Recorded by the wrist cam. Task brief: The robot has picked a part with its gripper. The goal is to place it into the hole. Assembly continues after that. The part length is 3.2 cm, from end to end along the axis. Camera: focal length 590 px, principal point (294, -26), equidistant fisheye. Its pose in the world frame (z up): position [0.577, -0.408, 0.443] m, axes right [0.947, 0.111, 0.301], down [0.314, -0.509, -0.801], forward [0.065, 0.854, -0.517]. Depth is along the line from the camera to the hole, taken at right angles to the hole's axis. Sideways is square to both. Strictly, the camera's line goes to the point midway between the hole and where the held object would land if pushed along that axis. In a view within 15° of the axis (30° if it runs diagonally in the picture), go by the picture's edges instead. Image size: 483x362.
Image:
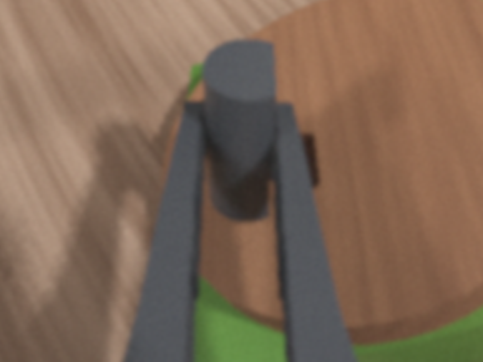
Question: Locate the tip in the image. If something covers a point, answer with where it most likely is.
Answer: (246, 192)

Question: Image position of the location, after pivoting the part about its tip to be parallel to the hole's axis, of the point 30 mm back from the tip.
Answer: (179, 88)

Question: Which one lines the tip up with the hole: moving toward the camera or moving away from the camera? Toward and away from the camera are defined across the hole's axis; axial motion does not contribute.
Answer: Away

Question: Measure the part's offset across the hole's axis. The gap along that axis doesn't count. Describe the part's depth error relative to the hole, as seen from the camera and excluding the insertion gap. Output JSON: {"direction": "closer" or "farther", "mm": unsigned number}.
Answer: {"direction": "closer", "mm": 4.1}

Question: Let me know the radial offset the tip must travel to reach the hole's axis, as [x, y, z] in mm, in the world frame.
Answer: [5.3, 9.0, 4.8]

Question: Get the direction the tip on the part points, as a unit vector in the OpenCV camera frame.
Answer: [-0.07, 0.84, 0.54]

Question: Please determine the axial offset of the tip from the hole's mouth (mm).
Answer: 4.6 mm

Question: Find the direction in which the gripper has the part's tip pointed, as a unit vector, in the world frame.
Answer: [0.23, 0.02, -0.97]

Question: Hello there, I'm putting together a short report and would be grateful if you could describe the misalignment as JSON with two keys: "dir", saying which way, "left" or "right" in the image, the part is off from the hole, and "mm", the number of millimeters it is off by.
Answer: {"dir": "left", "mm": 10.7}

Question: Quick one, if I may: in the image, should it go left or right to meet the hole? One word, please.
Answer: right

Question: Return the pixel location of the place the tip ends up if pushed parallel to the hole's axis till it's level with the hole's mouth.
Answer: (254, 204)

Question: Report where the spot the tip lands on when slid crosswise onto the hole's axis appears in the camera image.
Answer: (285, 150)

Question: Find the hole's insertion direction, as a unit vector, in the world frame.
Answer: [0.56, 0.10, -0.82]

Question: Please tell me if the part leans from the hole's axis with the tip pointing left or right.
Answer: Left

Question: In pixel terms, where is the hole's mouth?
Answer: (292, 163)
